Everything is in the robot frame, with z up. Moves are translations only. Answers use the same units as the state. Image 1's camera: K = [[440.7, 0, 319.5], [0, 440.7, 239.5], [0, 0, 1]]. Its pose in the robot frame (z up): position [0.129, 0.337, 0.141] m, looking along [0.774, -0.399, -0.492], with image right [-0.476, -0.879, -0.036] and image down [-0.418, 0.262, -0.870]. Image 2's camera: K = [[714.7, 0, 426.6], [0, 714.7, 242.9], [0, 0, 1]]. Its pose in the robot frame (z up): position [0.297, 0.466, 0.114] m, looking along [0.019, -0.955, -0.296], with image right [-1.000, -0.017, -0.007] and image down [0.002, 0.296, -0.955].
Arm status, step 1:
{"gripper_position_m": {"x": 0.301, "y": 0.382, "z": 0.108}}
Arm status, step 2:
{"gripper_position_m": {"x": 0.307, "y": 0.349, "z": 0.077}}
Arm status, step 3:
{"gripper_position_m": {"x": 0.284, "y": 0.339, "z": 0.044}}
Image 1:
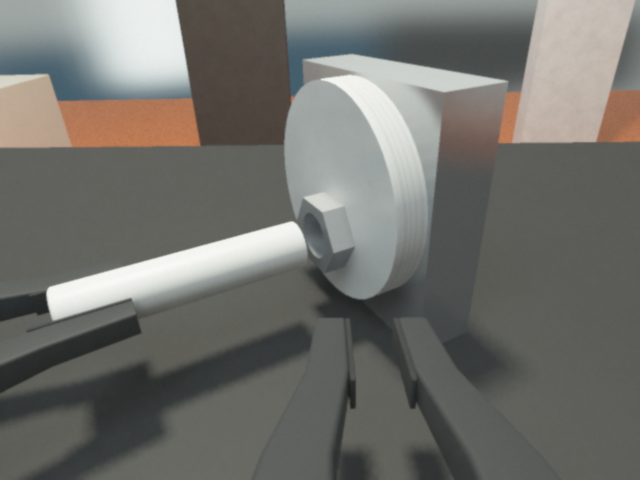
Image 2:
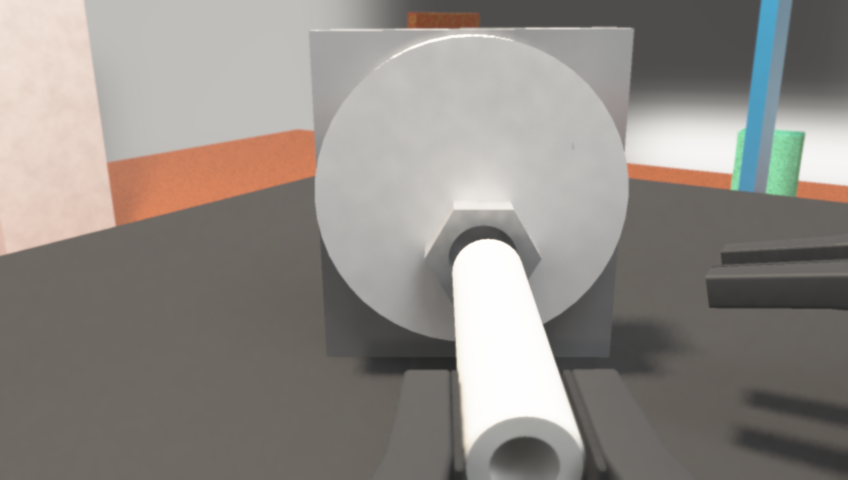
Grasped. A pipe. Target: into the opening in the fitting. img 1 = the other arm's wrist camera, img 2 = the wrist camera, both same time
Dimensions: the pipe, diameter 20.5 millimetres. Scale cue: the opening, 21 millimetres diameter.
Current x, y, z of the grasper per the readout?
{"x": 0.284, "y": 0.339, "z": 0.044}

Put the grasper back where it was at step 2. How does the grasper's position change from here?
{"x": 0.023, "y": 0.010, "z": 0.033}
